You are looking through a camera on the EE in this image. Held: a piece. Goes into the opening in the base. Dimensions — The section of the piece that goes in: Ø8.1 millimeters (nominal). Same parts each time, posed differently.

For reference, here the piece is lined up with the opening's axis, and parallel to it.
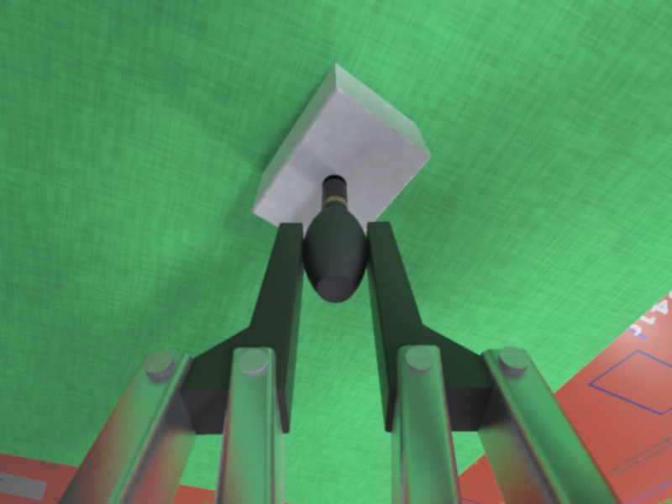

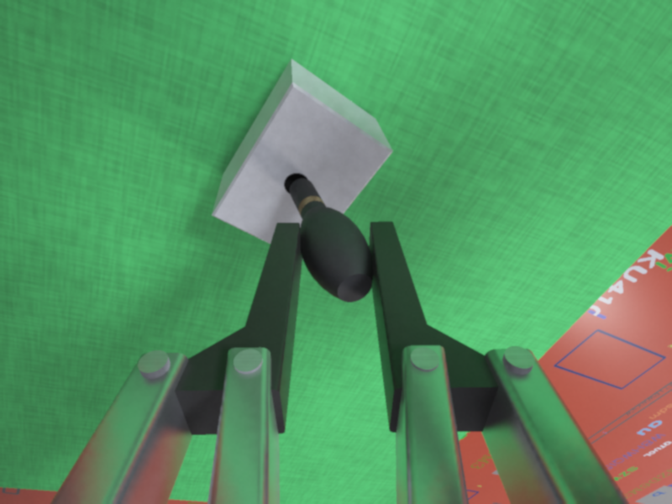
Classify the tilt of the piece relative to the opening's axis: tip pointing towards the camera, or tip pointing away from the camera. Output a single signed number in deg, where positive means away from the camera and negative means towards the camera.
-1

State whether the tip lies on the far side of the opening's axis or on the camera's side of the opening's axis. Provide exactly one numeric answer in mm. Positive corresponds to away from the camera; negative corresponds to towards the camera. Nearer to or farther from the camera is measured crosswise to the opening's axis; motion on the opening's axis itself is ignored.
1
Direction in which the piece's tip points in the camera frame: [-0.31, -0.57, 0.76]
